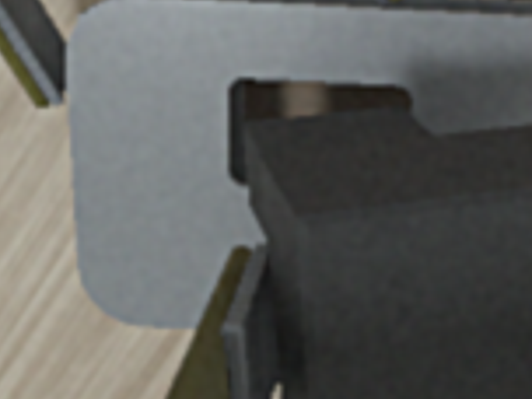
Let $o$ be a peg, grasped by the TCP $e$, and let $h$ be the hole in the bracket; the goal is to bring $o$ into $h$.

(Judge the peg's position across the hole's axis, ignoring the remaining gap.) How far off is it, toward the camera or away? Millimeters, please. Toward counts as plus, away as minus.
-1.7 mm
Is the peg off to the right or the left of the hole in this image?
The right
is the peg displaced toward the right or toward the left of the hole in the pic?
toward the right
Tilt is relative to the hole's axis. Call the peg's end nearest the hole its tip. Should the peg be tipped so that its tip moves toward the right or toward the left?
Its tip should move toward the right.
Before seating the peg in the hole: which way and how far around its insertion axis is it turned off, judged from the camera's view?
counterclockwise 4°
